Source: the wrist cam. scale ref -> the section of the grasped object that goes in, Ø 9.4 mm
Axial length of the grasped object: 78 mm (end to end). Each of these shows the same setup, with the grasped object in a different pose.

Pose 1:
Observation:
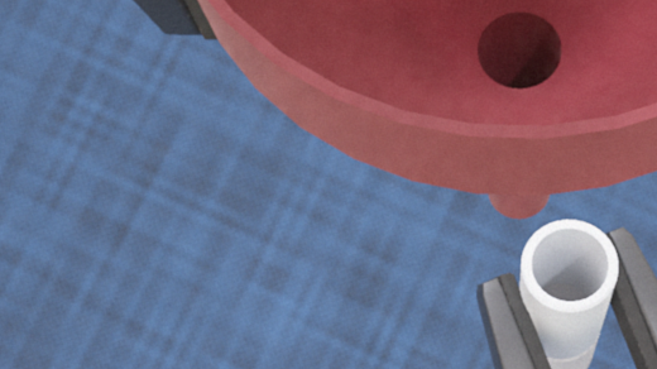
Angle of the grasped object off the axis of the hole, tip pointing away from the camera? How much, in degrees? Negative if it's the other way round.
2
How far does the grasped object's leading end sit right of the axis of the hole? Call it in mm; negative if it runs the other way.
-7.7
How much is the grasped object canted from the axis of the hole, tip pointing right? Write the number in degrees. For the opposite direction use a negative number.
1
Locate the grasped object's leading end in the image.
[519, 189]
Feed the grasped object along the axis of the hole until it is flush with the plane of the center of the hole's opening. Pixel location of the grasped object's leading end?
[514, 261]

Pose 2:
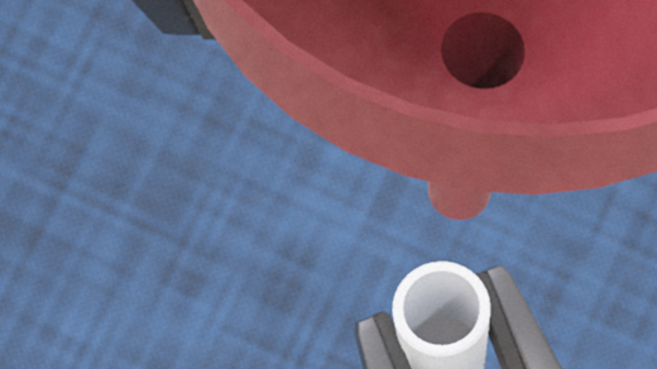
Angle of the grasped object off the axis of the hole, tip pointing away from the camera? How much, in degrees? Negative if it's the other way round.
0
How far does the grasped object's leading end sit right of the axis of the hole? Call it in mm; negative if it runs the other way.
2.6
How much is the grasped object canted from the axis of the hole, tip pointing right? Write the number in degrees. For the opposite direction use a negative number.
-3
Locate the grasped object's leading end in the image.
[459, 190]
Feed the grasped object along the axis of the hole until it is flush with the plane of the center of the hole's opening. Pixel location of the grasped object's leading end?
[459, 260]

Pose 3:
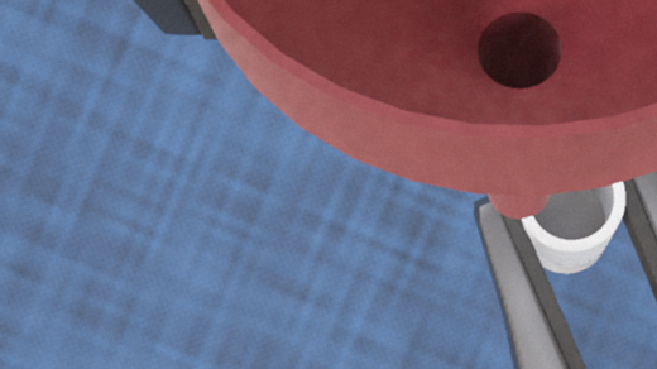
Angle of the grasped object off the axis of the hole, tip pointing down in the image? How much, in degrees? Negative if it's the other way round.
12
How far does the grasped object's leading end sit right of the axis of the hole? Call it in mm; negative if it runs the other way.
-6.5
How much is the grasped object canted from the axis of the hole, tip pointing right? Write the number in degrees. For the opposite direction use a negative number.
-1
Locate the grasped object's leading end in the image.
[519, 189]
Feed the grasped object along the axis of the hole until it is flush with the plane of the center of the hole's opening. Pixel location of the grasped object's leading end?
[520, 198]

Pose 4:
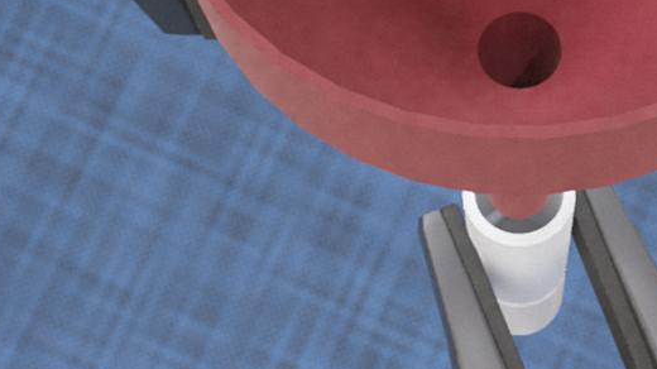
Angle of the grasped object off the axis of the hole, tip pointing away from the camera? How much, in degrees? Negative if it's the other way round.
0
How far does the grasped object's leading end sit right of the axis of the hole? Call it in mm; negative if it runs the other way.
0.0
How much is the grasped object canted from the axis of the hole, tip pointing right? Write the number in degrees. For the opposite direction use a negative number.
0
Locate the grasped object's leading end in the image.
[519, 189]
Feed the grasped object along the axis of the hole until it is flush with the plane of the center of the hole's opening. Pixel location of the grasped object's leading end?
[519, 191]

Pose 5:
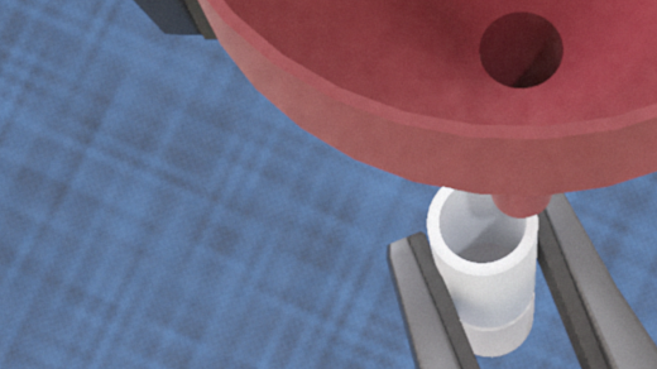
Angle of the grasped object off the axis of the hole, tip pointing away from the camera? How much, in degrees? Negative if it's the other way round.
0
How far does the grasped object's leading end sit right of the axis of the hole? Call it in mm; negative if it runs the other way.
4.9
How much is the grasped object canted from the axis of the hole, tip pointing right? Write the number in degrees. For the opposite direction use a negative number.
0
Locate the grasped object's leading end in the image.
[521, 188]
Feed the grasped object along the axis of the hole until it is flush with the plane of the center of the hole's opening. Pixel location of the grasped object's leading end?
[521, 201]

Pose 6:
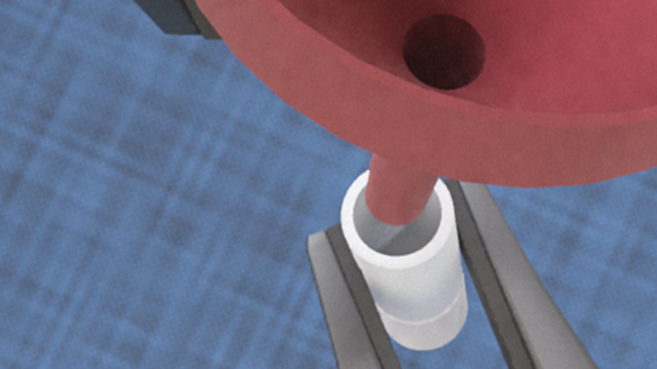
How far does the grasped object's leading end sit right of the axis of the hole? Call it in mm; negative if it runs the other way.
0.4
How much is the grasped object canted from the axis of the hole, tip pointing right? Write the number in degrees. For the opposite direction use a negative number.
-12
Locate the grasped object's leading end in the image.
[396, 196]
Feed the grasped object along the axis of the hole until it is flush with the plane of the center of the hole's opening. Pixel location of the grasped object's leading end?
[397, 202]
